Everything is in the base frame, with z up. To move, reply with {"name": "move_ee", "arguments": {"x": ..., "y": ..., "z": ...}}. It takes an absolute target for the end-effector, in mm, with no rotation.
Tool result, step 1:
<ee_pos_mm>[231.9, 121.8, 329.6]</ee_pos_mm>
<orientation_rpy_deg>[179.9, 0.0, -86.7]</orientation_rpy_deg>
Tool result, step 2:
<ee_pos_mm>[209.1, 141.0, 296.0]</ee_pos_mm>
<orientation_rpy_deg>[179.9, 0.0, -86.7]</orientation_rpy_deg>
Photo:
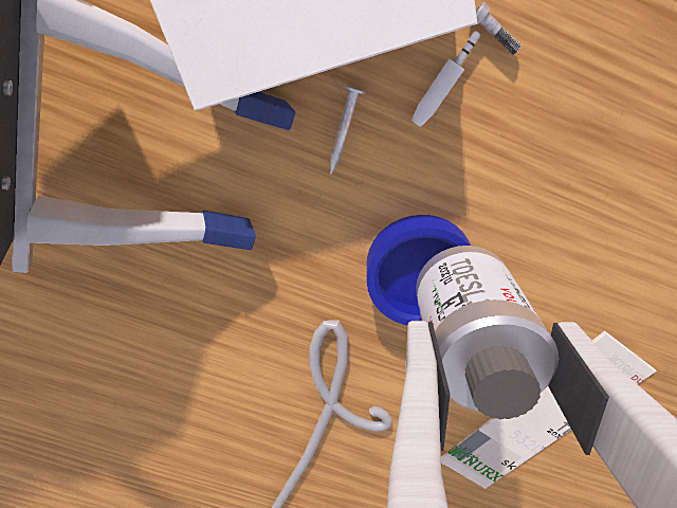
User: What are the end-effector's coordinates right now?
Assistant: [209.1, 141.0, 296.0]
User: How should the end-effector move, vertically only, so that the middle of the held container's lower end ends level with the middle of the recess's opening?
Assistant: {"name": "move_ee", "arguments": {"x": 209.1, "y": 141.0, "z": 284.8}}
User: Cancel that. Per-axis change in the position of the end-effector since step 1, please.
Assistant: [-22.8, 19.2, -33.6]
